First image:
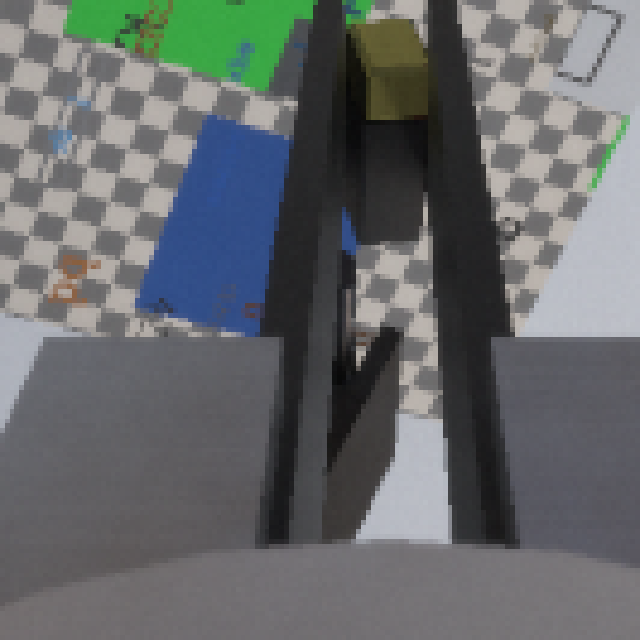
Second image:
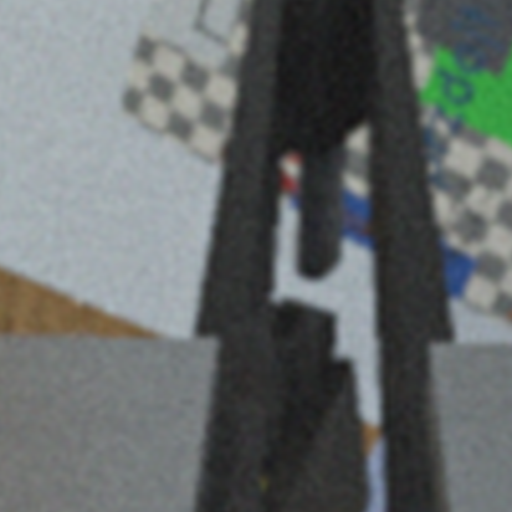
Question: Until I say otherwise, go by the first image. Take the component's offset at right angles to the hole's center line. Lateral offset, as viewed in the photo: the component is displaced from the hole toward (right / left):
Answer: Left

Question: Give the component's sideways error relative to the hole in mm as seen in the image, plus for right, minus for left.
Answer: -4.2 mm

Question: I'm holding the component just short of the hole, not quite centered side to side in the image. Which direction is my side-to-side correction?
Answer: Rightward.
